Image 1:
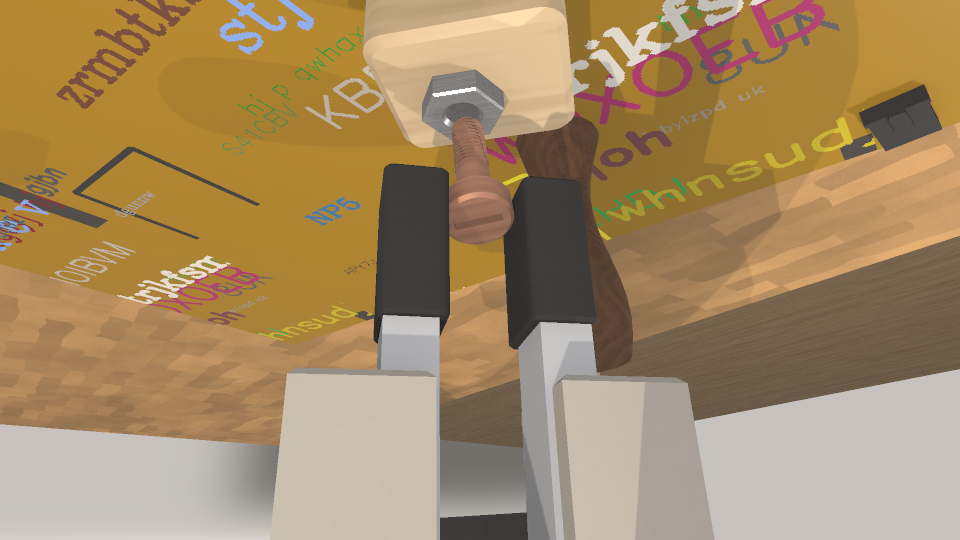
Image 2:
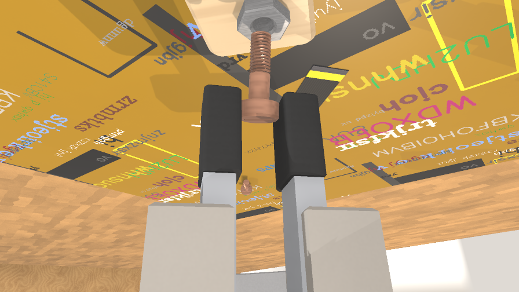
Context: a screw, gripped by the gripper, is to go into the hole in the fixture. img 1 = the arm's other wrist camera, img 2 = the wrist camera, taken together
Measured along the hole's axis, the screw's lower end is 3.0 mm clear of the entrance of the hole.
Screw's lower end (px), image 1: (467, 129)
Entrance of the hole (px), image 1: (462, 116)
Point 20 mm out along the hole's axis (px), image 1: (464, 210)
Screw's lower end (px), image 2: (261, 35)
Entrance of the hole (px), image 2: (263, 27)
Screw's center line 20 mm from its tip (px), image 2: (258, 103)
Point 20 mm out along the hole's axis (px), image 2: (266, 85)
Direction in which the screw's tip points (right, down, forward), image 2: [0.03, -0.99, 0.13]
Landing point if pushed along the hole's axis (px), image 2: (260, 27)
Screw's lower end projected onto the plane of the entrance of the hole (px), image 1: (466, 116)

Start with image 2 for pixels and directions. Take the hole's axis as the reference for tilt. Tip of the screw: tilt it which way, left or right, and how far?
4° to the left

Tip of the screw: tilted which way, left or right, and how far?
4° to the right

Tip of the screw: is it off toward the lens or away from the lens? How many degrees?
Toward the lens, 17°

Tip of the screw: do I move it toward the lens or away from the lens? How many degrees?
Away from the lens, 17°

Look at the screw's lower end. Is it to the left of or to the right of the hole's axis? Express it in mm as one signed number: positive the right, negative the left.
-0.8

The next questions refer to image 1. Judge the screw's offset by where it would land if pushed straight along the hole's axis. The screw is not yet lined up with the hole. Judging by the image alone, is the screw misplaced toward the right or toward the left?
Toward the right
